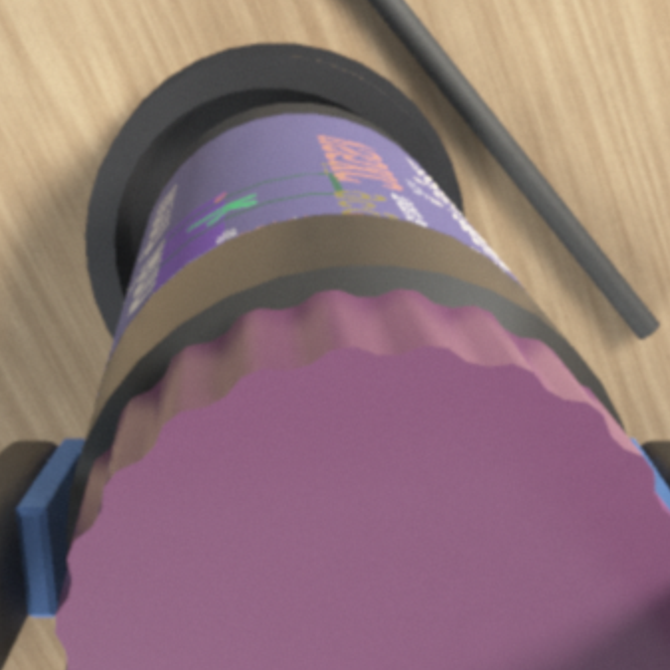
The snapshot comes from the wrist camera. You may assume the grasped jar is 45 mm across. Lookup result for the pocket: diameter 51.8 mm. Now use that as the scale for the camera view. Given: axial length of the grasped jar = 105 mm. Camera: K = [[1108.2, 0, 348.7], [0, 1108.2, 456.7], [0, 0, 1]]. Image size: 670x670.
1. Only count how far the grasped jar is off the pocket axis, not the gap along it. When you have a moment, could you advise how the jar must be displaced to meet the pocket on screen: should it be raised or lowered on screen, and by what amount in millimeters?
Lowered, 2.0 mm

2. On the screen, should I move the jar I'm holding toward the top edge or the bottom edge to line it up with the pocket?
bottom

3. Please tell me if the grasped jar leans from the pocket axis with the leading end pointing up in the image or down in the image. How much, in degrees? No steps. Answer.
up, 5°

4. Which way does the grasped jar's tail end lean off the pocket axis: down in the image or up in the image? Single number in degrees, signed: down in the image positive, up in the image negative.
5

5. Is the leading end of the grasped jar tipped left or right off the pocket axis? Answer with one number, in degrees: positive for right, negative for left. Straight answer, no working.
-6

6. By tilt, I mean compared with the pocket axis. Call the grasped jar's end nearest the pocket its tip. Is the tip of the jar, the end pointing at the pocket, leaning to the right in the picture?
No

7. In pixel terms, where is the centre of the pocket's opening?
(273, 255)

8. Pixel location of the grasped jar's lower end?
(296, 254)

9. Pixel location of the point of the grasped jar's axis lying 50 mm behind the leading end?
(320, 366)

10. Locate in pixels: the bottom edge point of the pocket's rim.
(277, 407)

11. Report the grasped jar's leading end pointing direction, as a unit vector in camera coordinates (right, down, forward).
[-0.10, -0.42, 0.90]

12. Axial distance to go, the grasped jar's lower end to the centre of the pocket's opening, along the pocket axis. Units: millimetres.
Can't tell exactly from nearly end-on: probably 3 to 22 mm. A side view would help.

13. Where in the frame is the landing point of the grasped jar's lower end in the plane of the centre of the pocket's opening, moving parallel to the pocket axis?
(299, 243)
